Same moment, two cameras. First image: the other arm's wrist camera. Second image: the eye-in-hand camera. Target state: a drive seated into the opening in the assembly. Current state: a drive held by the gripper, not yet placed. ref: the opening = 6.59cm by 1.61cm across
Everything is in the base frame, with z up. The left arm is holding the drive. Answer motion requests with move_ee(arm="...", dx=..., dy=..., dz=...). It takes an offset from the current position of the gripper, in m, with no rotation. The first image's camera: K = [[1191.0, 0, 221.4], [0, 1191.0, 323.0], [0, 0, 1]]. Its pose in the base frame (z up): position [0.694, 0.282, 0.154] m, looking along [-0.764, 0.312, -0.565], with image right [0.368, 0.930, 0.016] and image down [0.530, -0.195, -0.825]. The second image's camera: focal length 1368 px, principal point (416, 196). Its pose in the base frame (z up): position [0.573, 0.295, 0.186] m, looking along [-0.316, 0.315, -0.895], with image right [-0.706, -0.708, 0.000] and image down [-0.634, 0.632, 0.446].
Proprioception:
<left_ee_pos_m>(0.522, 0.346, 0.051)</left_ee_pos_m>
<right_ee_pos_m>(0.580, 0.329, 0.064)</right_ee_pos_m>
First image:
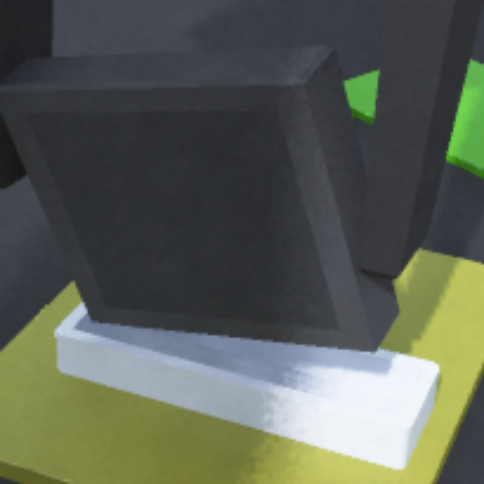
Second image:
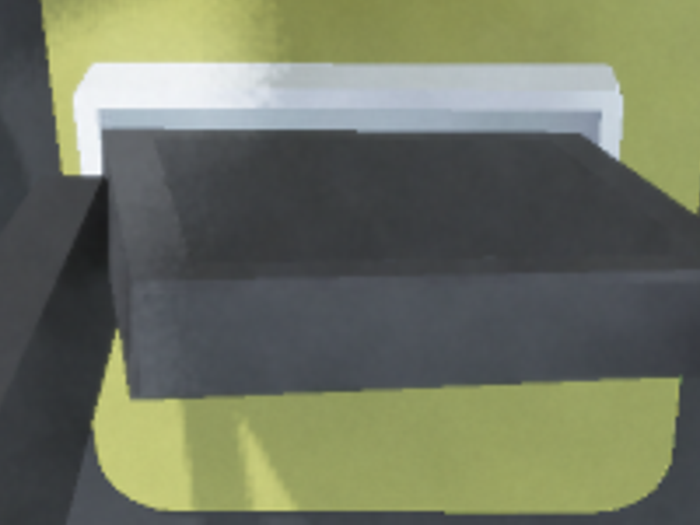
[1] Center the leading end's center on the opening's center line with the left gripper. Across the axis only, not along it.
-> move_ee(arm="left", dx=-0.002, dy=0.002, dz=0.000)
